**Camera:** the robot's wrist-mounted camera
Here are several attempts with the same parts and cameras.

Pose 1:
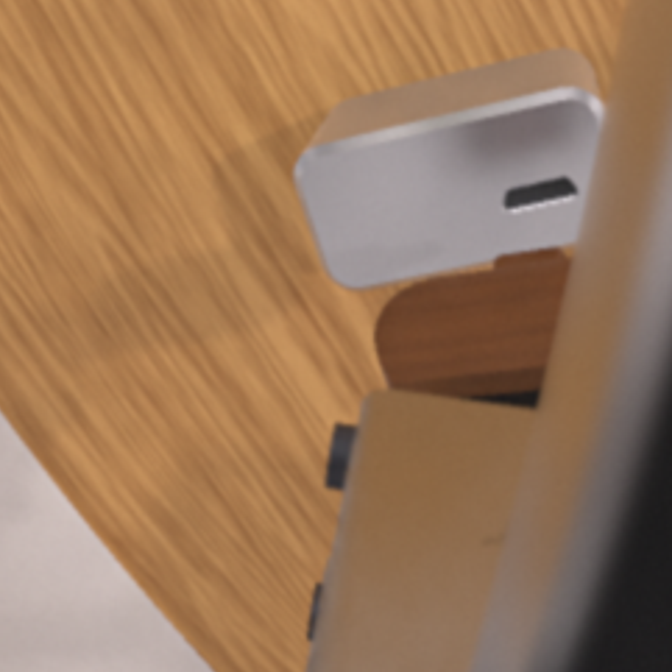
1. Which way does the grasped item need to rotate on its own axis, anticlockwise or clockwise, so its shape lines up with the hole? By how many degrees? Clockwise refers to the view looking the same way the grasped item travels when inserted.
0.8° anticlockwise
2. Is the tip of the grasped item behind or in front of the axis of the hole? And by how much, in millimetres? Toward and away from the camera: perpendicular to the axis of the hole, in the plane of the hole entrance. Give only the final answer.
0.6 mm behind
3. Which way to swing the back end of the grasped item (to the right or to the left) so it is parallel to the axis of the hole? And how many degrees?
6.4° right
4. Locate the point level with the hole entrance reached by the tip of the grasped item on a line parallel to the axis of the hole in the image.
(528, 197)

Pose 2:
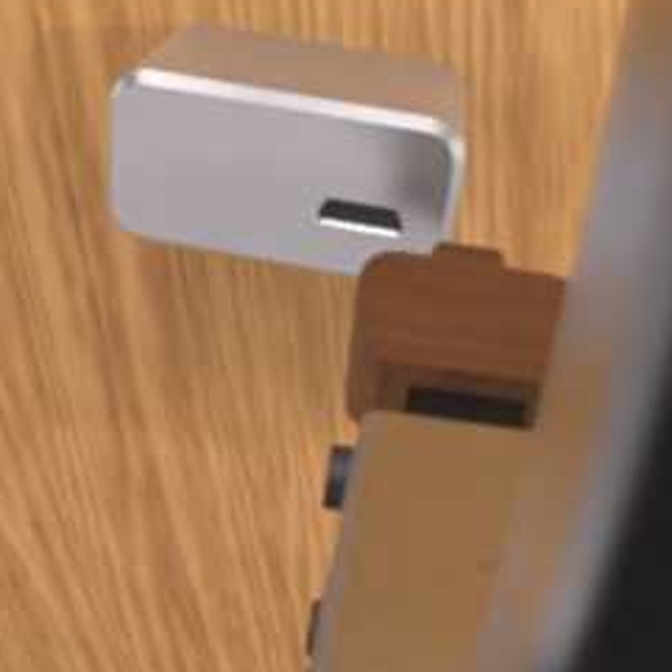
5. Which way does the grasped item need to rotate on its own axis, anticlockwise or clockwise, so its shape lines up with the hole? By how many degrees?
1.1° clockwise
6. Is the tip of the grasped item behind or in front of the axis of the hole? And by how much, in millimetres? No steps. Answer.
1.1 mm behind
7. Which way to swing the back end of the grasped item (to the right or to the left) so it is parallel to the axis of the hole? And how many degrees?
0.0°
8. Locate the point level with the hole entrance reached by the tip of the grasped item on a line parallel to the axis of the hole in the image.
(469, 238)

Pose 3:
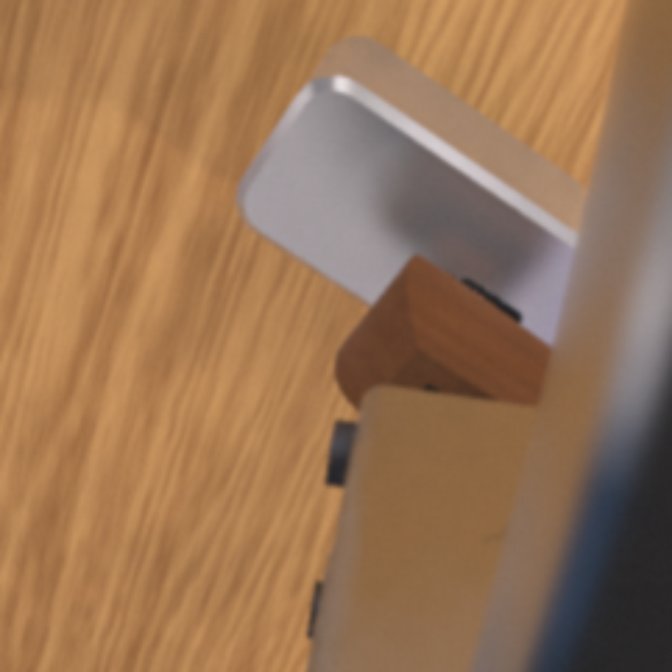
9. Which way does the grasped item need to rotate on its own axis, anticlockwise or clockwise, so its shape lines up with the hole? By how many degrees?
1.2° anticlockwise
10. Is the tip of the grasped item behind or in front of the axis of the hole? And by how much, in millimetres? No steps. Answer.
2.4 mm in front
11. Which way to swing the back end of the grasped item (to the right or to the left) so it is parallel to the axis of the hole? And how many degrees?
0.0°
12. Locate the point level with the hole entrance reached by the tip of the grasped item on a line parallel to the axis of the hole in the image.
(466, 292)
